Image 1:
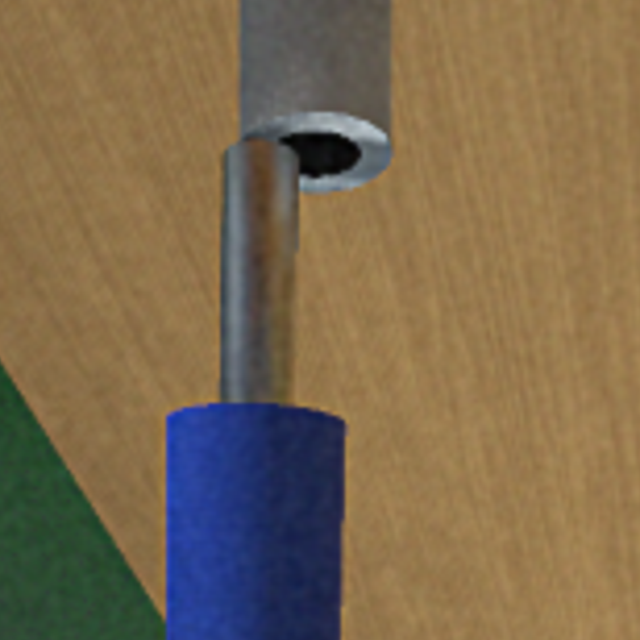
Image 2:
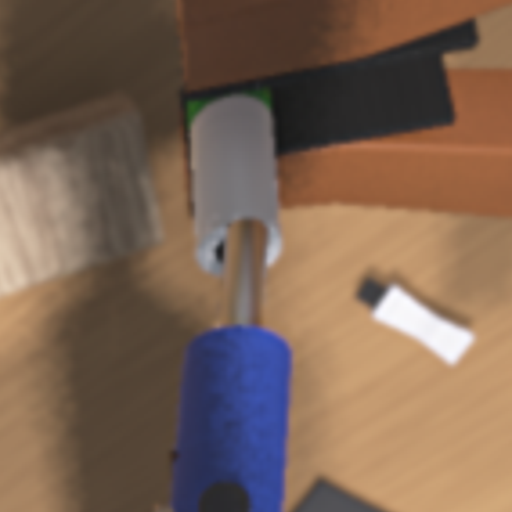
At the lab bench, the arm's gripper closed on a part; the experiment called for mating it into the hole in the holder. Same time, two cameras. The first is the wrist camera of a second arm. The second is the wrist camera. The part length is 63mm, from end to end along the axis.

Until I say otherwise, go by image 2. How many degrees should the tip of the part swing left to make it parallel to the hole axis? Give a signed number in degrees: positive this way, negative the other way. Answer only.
7
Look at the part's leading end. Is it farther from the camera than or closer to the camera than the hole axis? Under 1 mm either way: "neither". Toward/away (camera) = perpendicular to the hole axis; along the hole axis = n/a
closer
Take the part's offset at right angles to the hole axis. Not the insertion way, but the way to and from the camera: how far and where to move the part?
3.1 mm farther from the camera
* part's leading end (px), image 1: x=261, y=154
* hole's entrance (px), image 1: x=315, y=154
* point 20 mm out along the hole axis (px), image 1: x=316, y=501
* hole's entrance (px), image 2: x=239, y=250
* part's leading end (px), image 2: x=246, y=232
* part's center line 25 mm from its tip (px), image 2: x=230, y=450
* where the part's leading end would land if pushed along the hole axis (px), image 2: x=246, y=228
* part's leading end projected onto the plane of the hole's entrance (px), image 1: x=261, y=147
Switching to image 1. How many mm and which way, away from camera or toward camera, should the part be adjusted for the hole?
0.7 mm away from the camera.
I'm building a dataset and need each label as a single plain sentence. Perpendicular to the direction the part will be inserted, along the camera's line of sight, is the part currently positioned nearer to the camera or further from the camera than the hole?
It is positioned nearer to the camera.
